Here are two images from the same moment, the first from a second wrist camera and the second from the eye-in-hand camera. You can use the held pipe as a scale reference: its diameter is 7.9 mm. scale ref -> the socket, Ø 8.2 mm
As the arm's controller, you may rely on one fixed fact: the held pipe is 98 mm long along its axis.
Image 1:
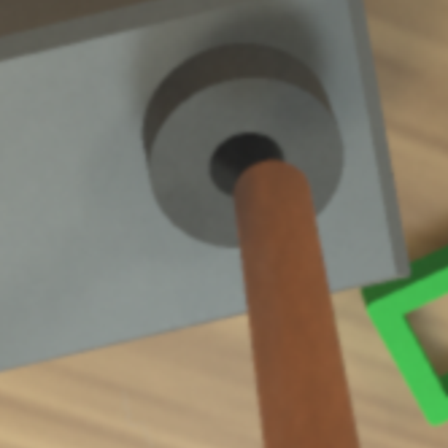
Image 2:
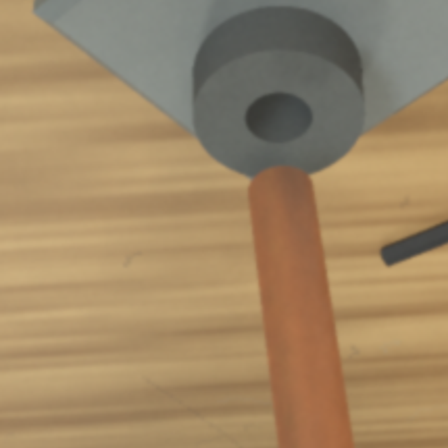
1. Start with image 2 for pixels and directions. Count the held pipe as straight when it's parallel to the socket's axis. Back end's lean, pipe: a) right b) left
a
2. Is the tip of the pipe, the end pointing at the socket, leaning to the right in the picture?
No
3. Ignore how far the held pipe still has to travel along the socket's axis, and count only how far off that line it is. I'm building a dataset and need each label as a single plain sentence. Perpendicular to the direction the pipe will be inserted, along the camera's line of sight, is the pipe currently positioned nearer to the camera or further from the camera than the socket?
It is positioned further from the camera.
